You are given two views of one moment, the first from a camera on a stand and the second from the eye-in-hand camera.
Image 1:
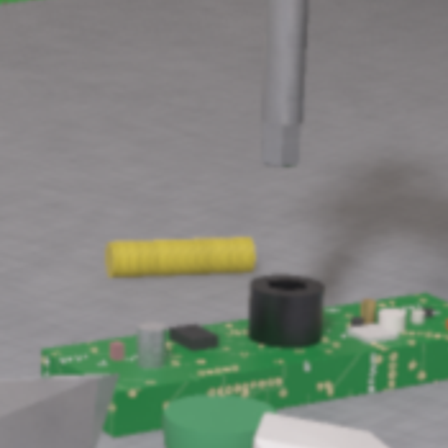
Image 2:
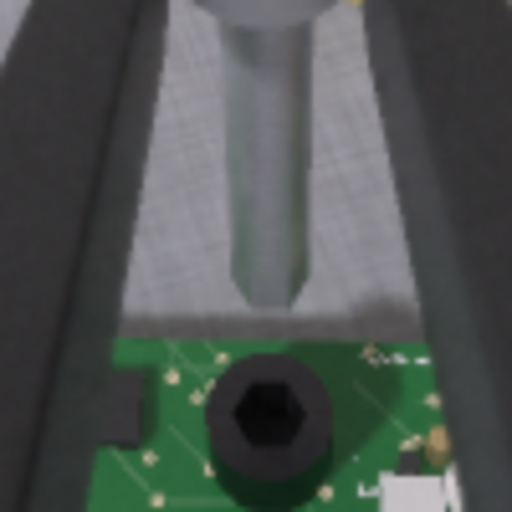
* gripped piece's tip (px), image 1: (279, 163)
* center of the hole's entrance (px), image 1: (287, 285)
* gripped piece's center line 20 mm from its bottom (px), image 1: (283, 77)
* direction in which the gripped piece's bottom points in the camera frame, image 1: [-0.06, 0.94, 0.34]
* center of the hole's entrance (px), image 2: (269, 414)
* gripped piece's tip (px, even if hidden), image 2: (269, 280)
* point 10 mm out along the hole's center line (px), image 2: (268, 384)
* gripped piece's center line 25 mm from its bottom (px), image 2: (268, 179)
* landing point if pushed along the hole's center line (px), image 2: (271, 371)
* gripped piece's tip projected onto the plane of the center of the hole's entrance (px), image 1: (274, 278)
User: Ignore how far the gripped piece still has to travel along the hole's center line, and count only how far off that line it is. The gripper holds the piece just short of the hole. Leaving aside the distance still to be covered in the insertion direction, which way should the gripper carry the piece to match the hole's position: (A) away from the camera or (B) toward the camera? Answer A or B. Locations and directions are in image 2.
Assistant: B
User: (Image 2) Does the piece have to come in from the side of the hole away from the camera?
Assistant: Yes
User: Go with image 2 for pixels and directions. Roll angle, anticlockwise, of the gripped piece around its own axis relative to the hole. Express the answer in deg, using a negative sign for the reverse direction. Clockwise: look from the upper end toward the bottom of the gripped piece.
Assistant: +0.2
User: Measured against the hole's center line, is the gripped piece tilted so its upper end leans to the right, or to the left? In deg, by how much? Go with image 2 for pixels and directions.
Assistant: 0.0°
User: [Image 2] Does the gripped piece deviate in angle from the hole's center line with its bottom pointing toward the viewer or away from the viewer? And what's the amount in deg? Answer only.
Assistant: 0.0°
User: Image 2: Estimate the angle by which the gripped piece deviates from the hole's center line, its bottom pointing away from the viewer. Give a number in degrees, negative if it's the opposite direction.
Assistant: 0.0
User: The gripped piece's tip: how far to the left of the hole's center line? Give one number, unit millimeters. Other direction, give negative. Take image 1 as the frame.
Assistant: +3
